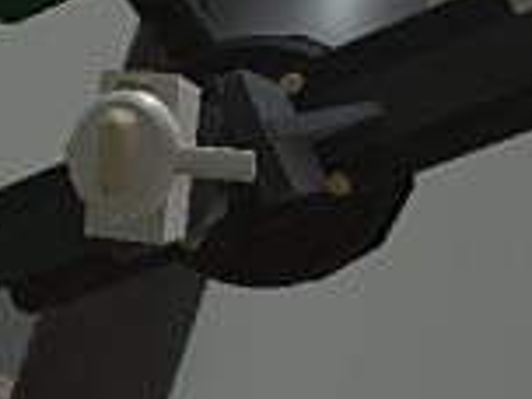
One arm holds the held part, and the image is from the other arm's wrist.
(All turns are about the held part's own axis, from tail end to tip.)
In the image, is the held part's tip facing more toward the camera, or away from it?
Toward
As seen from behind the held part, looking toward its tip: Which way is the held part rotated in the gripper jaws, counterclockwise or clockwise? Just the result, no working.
Counterclockwise
